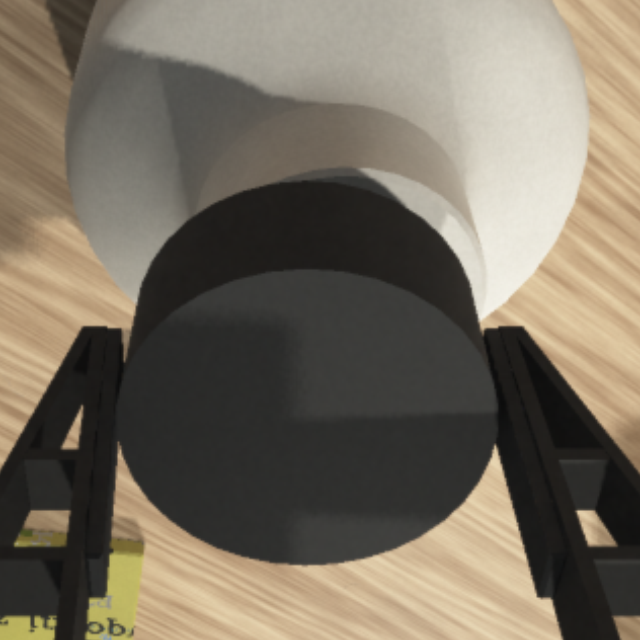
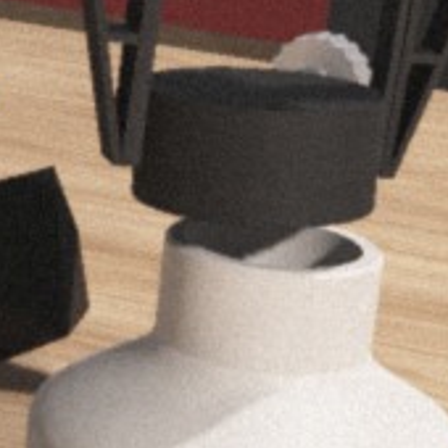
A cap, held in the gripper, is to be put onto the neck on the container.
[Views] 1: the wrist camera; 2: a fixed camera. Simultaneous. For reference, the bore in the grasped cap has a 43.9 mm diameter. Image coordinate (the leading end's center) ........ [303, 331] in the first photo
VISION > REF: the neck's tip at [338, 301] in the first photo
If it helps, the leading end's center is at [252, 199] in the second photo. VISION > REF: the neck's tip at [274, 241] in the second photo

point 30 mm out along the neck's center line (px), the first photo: [353, 440]
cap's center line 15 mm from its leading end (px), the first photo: [304, 397]
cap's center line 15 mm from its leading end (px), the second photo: [257, 122]
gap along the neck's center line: 8.3 mm
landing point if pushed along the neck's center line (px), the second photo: [247, 240]
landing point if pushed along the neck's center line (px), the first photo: [301, 297]
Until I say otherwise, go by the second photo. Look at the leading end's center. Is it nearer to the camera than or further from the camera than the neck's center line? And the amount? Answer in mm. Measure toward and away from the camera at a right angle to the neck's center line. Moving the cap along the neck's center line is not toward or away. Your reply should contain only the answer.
1.7 mm nearer
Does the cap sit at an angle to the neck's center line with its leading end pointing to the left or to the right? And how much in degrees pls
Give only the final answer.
3° right
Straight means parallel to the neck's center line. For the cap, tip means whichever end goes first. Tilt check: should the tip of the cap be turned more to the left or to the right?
left
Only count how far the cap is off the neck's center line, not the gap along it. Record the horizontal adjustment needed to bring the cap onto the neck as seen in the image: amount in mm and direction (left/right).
5.2 mm right
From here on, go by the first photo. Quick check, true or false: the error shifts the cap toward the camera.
True
